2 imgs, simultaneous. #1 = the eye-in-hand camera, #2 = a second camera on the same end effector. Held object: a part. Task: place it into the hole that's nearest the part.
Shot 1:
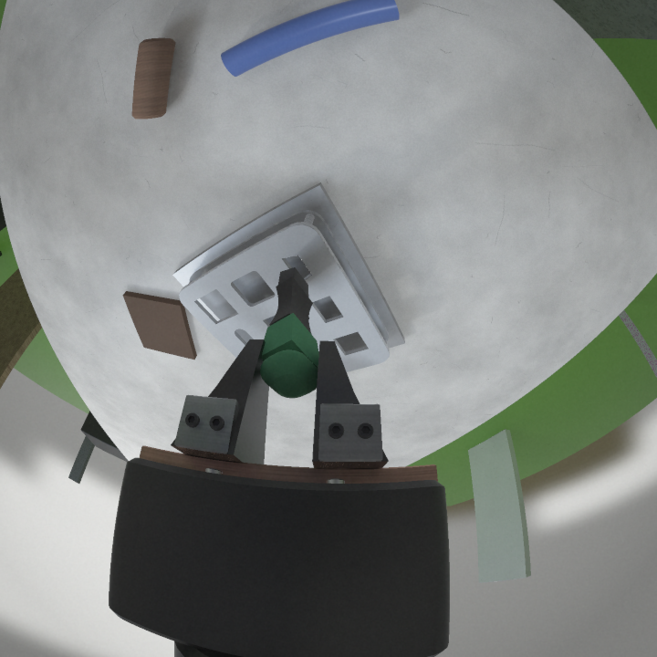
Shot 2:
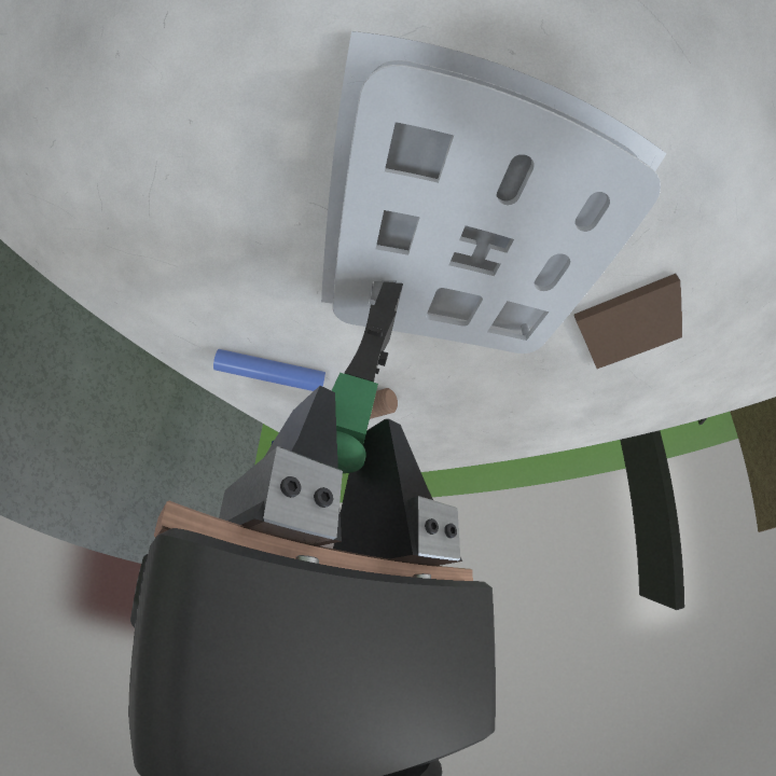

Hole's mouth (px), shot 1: (298, 268)
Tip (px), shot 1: (295, 279)
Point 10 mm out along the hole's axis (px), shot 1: (295, 278)
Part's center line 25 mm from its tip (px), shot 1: (294, 302)
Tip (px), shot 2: (390, 294)
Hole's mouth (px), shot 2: (381, 294)
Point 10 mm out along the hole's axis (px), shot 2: (380, 310)
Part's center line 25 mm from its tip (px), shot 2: (375, 337)
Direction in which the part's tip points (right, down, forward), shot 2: [0.24, -0.84, 0.49]
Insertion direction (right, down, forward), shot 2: [0.05, -0.86, 0.50]
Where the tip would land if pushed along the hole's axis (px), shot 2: (391, 289)
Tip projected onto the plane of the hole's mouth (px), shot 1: (296, 276)

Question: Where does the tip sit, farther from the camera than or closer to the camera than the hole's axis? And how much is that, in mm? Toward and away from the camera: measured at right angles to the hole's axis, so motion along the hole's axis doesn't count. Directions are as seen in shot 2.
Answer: 3.6 mm closer

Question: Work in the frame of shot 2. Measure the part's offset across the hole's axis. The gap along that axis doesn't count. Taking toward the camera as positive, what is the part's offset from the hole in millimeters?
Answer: 3.6 mm

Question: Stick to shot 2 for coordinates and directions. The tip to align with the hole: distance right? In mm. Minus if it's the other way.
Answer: -4.2

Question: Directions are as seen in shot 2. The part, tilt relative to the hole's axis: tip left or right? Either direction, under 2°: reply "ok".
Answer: Right

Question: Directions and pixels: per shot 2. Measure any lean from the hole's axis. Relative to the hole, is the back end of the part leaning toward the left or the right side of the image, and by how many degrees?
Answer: Toward the left side, 11 degrees
